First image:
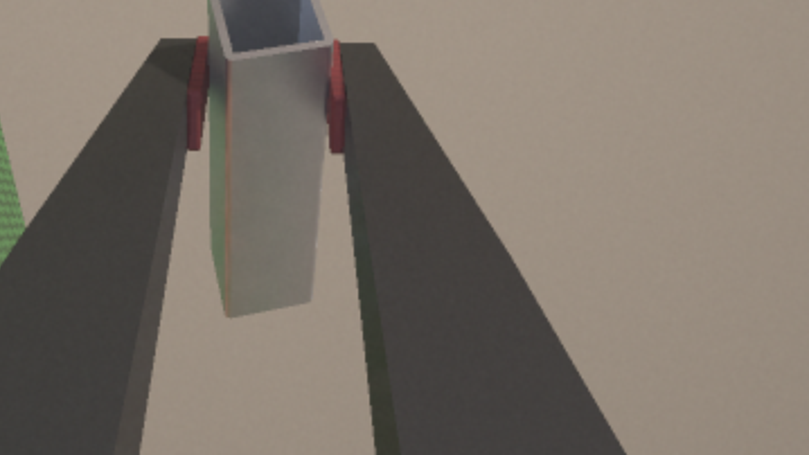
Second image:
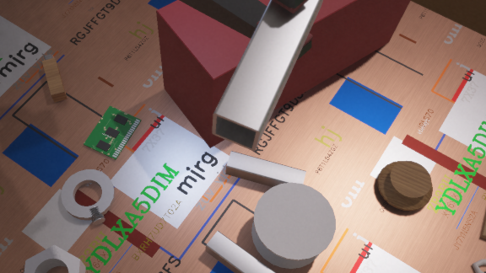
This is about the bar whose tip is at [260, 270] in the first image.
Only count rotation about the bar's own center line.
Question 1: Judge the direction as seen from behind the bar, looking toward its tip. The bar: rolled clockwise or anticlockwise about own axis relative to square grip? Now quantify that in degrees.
Anticlockwise, 13.6°
